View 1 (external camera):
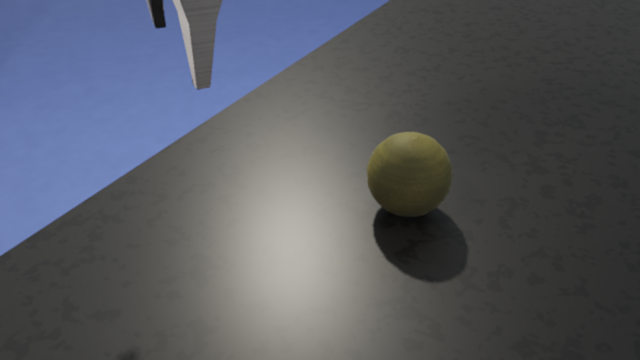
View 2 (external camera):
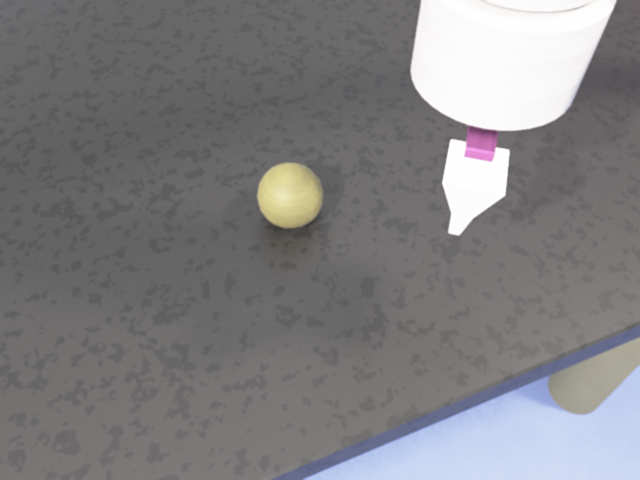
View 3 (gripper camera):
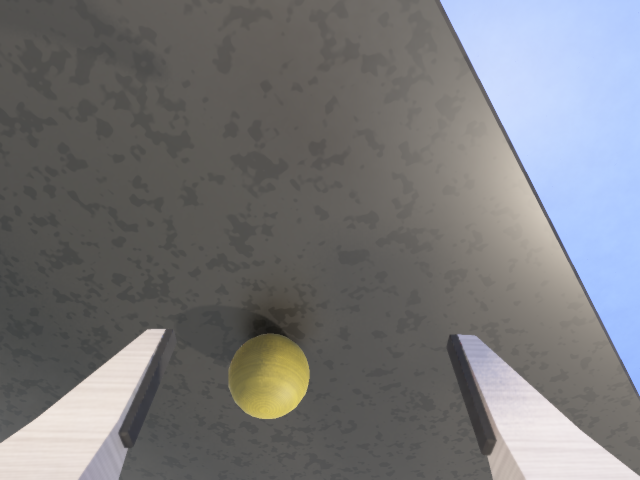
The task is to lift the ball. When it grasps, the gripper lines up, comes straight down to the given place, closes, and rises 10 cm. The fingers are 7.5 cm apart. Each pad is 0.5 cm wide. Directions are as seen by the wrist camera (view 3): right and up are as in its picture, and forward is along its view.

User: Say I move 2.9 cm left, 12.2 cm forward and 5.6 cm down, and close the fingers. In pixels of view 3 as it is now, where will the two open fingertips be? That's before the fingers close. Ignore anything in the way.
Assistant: (200, 382) and (330, 385)

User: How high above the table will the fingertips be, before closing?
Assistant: 2.8 cm

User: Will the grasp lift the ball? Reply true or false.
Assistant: true
